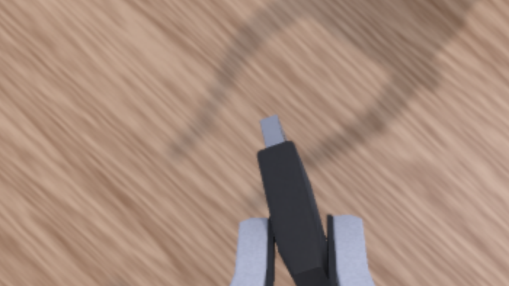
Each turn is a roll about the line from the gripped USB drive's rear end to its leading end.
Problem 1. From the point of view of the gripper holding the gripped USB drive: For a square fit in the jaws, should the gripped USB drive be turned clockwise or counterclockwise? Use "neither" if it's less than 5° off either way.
Clockwise
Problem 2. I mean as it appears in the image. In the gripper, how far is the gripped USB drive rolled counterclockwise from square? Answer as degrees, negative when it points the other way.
14
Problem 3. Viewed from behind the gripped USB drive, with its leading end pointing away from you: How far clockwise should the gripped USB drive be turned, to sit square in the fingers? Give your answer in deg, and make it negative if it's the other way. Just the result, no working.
14
